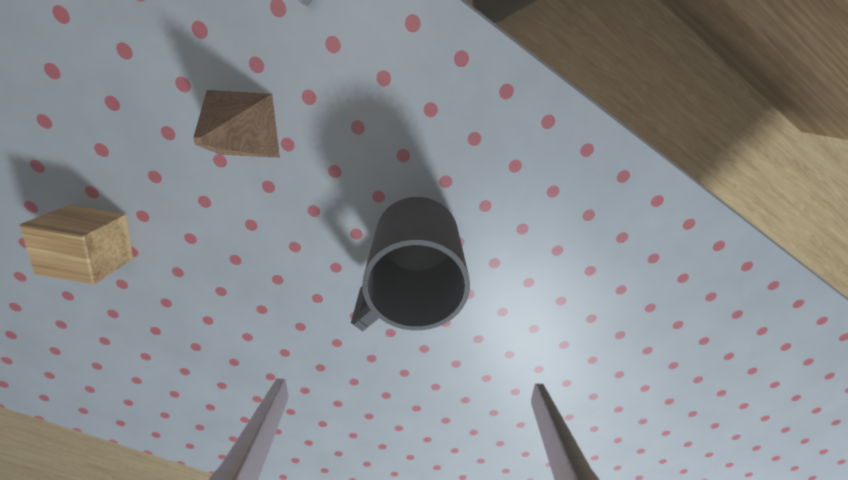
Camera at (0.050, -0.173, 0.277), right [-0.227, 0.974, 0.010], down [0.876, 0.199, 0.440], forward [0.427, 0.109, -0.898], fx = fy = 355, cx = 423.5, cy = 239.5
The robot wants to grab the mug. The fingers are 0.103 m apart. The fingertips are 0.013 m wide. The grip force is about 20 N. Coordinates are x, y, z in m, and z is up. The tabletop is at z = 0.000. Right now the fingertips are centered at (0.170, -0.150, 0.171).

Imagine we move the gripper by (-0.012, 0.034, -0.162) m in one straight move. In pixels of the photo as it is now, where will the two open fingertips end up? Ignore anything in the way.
(396, 223) and (520, 227)

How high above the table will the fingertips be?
0.008 m

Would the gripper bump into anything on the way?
Yes
